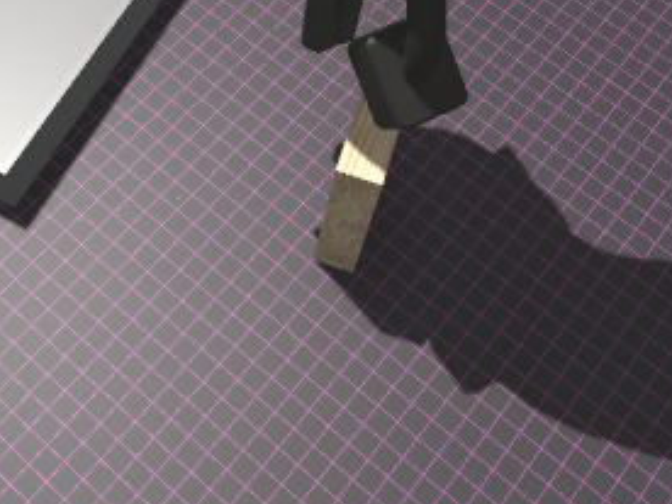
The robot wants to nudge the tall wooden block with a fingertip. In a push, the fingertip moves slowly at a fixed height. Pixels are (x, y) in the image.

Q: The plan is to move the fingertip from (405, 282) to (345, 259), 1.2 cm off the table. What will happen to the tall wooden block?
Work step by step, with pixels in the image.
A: In the image, it goes mostly left.
The center of mass is at (357, 185). Projected to the push's height, it's at (348, 218).
The push's line passes below the center of mass.
Pushing left, below the center of mass, turns it clockwise.
Answer: It slides, and turns clockwise by about 25° (seen from above).
